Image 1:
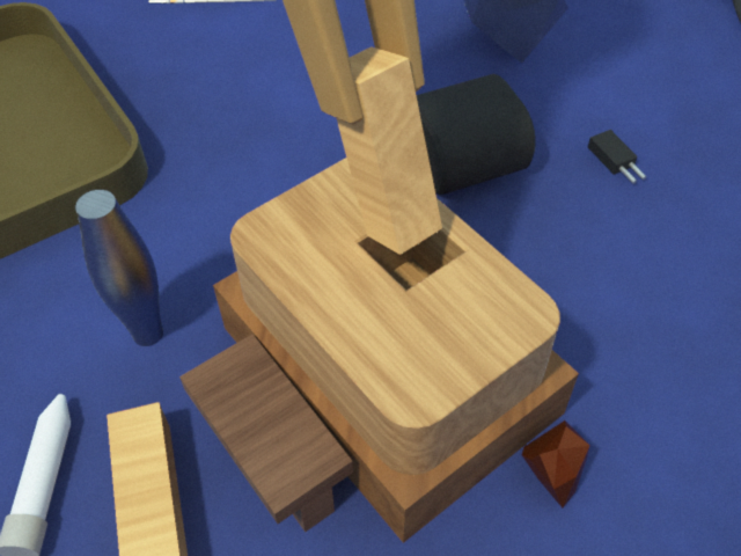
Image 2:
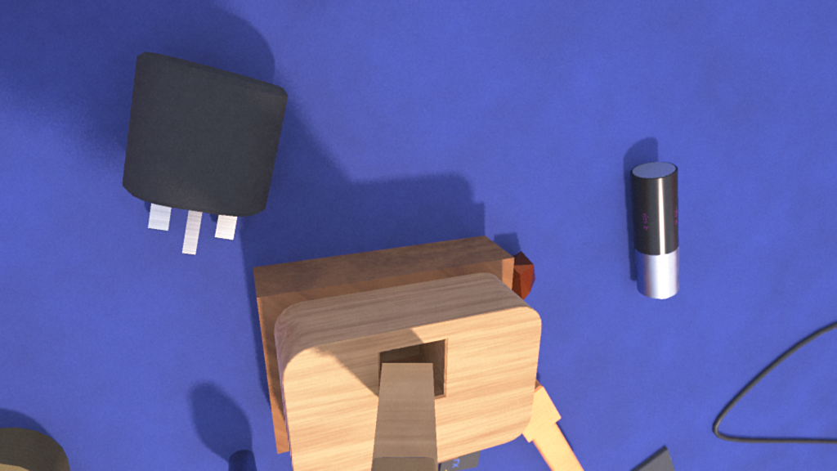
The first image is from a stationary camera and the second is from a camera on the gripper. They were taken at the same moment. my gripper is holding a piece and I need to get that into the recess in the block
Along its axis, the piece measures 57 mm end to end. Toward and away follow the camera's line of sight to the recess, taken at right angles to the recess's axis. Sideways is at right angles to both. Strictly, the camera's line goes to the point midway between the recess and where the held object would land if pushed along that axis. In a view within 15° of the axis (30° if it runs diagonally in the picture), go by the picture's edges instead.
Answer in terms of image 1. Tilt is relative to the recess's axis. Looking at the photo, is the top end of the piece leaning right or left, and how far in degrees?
Left, 12°

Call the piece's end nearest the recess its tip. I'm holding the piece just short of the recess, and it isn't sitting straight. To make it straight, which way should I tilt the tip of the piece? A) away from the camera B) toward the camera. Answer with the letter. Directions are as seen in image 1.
A

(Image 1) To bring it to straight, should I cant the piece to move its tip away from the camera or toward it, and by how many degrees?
Tip away from the camera, 16°

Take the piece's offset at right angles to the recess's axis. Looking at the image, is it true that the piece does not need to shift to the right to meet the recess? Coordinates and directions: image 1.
No

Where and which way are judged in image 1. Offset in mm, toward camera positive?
-2.5 mm

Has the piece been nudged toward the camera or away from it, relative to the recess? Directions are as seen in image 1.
Away from it
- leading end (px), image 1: (404, 233)
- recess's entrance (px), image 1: (411, 245)
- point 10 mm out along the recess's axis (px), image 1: (412, 224)
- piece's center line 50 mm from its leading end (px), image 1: (370, 87)
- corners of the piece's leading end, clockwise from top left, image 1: (370, 236), (408, 213), (440, 229), (400, 254)
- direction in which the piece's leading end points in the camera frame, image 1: [0.21, 0.79, 0.58]
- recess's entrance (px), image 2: (413, 375)
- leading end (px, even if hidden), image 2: (407, 382)
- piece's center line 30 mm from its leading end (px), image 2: (406, 447)
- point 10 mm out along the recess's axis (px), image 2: (423, 393)
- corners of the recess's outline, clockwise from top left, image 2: (380, 353), (446, 340), (444, 395), (381, 410)
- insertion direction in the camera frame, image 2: [-0.34, -0.35, 0.87]
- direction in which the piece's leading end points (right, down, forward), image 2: [0.00, -0.36, 0.93]
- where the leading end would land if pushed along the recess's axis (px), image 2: (404, 377)
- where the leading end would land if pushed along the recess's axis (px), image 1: (404, 239)
